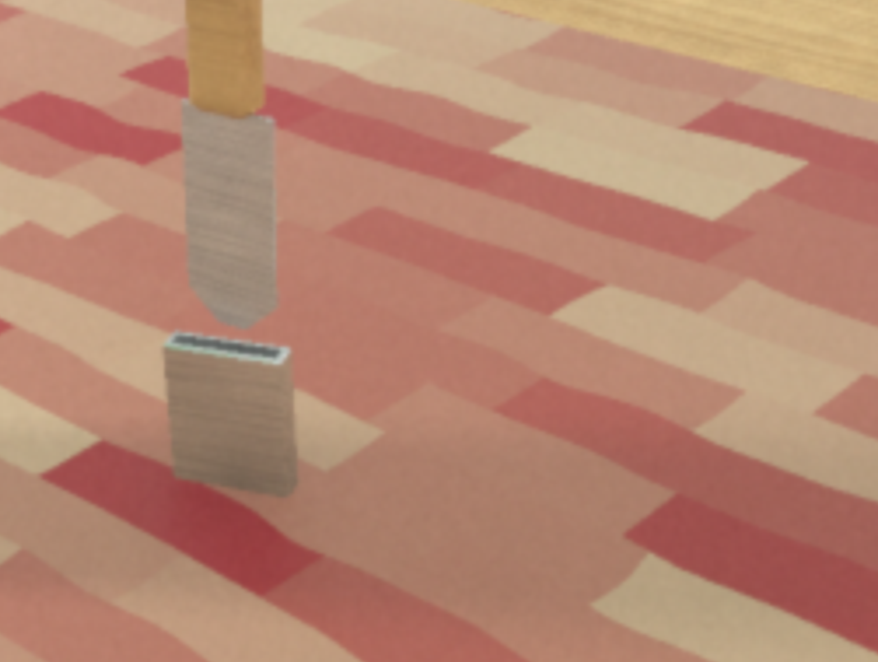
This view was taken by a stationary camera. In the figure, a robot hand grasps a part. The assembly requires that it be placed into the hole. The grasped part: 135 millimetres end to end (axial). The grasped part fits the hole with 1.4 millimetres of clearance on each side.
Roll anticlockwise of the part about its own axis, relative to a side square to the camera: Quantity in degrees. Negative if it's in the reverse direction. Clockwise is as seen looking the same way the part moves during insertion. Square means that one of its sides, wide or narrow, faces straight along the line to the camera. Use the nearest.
-34
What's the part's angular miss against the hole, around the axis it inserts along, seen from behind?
11 degrees clockwise
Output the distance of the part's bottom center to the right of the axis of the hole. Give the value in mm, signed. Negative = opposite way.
2.1
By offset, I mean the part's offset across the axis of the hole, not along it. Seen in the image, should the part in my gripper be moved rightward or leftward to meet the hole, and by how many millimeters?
Leftward, 2.1 mm
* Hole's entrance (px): [226, 346]
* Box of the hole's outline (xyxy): [170, 334, 282, 358]
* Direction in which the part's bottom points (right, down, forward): [0.11, 0.86, 0.50]
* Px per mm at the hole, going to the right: 4.2
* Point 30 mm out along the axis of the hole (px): [218, 235]
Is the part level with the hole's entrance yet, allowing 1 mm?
No
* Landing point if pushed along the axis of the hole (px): [234, 341]
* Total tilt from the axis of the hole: 2 degrees
